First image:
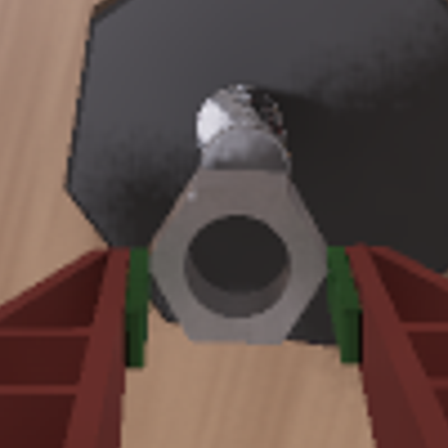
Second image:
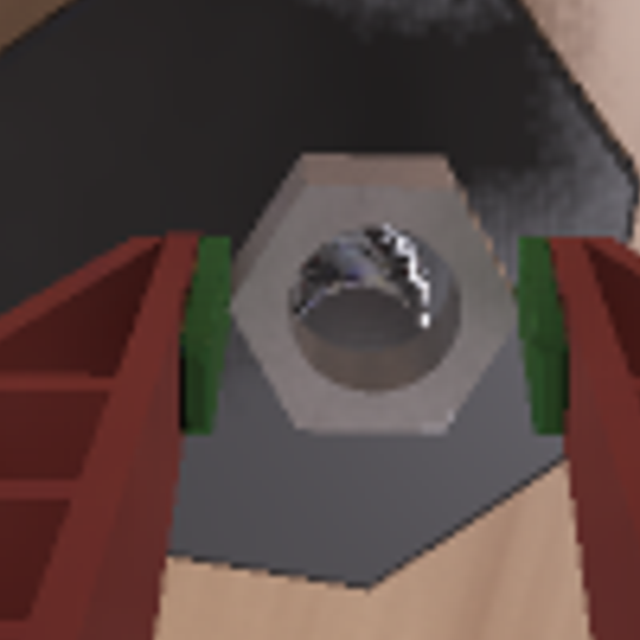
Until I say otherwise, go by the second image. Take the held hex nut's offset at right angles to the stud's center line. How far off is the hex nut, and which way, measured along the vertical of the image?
5 mm toward the top

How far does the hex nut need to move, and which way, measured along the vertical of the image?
5 mm toward the bottom
